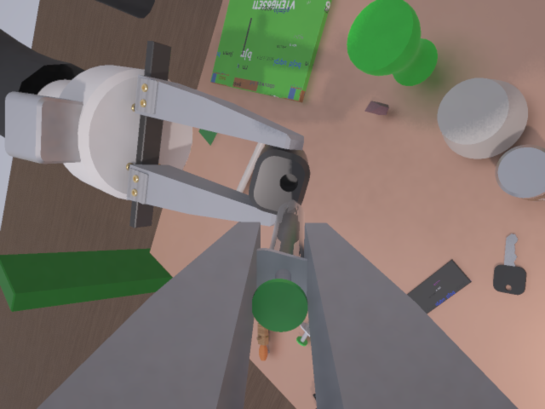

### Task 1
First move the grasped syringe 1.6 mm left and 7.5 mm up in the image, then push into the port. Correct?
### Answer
No. Swing the grasped syringe's back end 2° right, pivoting on its leading end. Then make that move, and push it straight in.
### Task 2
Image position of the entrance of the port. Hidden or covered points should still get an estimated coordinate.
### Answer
(288, 183)
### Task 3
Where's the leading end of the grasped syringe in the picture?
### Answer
(292, 204)
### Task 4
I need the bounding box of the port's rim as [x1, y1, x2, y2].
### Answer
[279, 173, 297, 191]
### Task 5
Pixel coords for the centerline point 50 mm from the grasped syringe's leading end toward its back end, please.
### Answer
(286, 251)
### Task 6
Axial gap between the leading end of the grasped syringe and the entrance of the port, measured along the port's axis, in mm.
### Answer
Can't tell exactly when looking along the axis: probably 2 to 19 mm. A side view would settle it.
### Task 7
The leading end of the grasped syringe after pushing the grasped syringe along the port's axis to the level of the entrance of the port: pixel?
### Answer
(292, 200)
